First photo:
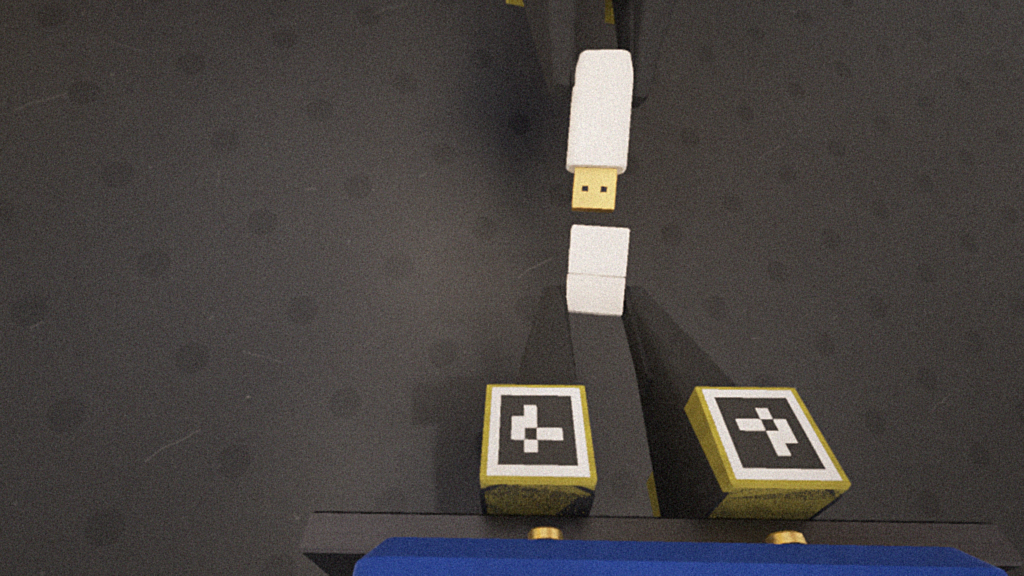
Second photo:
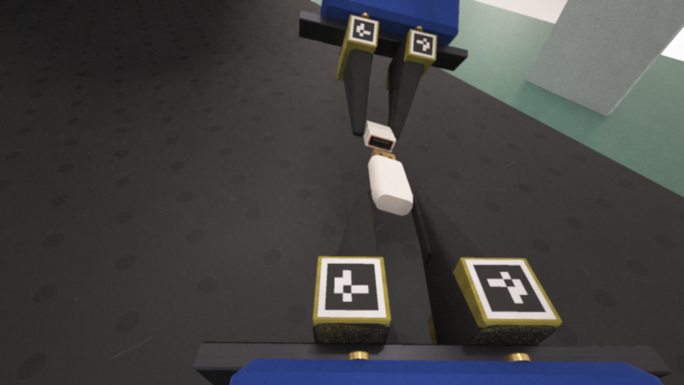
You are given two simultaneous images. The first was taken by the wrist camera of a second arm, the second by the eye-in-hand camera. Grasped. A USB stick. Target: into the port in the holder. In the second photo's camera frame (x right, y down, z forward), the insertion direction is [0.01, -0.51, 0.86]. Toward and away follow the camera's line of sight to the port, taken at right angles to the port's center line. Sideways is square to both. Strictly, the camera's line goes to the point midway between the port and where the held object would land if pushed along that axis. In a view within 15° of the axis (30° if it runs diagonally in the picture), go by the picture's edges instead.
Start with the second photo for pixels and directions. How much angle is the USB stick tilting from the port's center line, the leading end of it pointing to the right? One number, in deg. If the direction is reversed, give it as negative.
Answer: 2
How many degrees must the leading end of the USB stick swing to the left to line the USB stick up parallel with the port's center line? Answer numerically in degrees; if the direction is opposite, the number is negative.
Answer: 2
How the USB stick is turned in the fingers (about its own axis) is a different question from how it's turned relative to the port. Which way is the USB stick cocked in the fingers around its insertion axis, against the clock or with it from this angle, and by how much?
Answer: With the clock, 18°
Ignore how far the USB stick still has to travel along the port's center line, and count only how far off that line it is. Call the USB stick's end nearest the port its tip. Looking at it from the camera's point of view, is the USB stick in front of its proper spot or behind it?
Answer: behind
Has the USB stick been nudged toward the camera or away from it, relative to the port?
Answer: Away from it
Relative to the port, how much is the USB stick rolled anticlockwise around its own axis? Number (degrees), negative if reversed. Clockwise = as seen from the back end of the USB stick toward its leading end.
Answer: -2
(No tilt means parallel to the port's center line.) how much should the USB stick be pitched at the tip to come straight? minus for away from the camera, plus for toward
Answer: -3°
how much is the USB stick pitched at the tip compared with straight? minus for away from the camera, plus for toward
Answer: +3°
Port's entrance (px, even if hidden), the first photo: [599, 228]
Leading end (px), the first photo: [592, 210]
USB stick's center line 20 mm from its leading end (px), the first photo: [597, 142]
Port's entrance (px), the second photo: [380, 143]
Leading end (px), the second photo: [382, 155]
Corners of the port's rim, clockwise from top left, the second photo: [371, 135], [393, 141], [389, 150], [368, 144]
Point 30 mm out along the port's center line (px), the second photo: [388, 166]
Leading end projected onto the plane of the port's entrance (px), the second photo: [381, 151]
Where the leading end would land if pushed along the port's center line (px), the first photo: [590, 229]
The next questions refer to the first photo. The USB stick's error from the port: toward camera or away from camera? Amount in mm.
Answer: Away from camera, 4.0 mm.
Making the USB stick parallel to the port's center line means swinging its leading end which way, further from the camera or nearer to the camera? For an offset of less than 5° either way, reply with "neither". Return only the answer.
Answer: neither
